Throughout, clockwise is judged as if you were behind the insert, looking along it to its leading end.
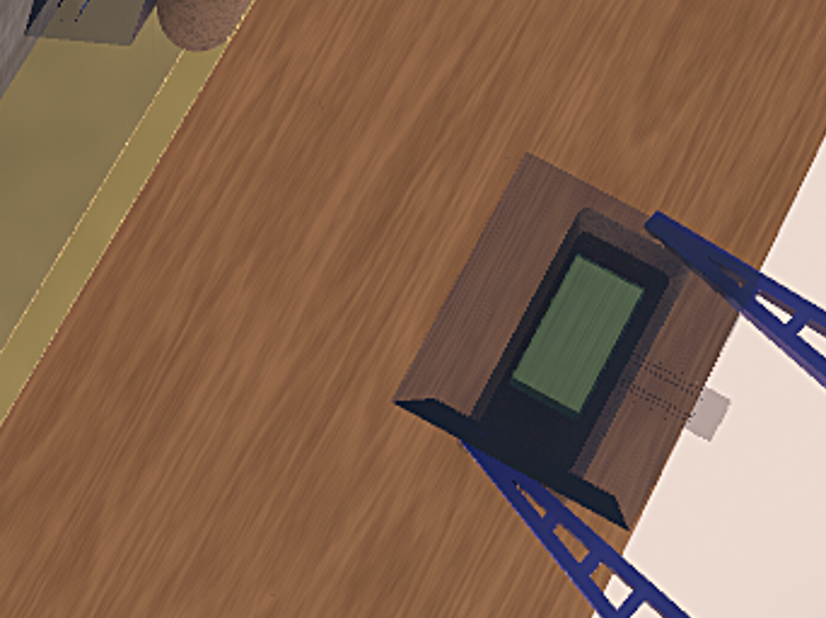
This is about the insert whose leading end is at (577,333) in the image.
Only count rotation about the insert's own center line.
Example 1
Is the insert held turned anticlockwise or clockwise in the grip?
Clockwise
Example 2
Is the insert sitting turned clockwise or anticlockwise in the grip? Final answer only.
Clockwise
